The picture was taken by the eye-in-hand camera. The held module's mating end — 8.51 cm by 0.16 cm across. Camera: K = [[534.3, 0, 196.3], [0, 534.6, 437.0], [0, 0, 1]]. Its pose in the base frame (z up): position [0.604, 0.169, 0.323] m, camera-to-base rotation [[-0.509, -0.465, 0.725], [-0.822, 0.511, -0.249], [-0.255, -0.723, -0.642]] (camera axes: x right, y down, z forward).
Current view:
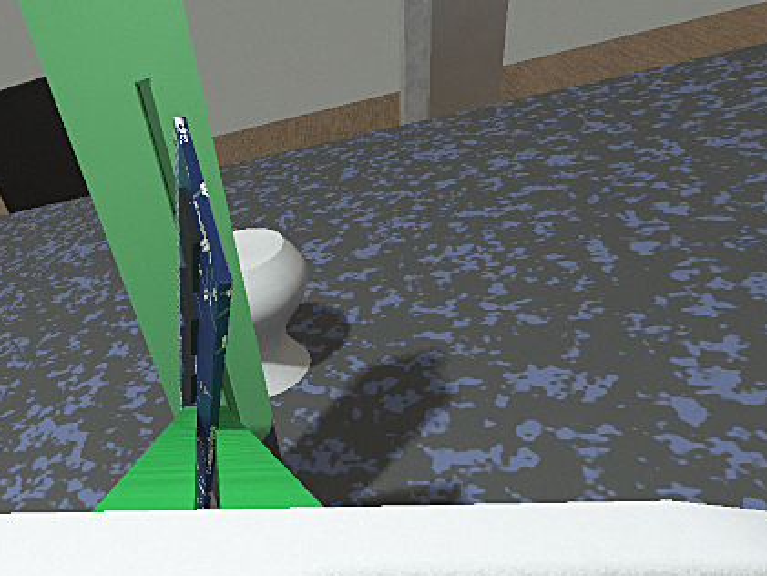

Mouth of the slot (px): (201, 294)
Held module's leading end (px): (181, 324)
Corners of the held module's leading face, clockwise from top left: (173, 131), (185, 130), (186, 423), (180, 424)
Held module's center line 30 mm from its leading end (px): (209, 450)
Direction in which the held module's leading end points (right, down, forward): [-0.18, -0.86, 0.48]
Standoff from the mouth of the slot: 16 mm
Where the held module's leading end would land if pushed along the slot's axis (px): (179, 289)

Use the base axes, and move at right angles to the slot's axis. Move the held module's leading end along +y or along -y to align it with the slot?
-y

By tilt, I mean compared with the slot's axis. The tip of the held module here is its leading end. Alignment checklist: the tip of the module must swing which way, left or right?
right

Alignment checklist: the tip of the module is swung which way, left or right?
left

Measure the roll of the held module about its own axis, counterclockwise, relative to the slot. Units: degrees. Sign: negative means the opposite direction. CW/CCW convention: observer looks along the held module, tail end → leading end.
-13

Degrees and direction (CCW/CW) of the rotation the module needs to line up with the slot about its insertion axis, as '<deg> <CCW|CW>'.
13 CCW

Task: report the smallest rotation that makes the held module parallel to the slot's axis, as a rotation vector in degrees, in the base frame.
[10, 18, -2]

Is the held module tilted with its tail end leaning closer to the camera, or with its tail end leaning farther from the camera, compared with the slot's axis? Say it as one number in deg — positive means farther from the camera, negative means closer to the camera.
20

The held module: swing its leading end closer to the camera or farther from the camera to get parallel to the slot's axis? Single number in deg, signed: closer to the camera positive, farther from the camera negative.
-20

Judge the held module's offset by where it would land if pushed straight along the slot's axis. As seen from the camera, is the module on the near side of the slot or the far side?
near

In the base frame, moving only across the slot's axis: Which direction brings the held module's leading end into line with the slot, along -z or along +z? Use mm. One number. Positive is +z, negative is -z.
-3

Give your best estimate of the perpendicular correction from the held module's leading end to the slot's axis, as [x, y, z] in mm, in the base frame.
[-2.2, -4.0, -2.6]

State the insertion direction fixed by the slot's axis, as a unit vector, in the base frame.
[0.88, -0.48, 0.00]
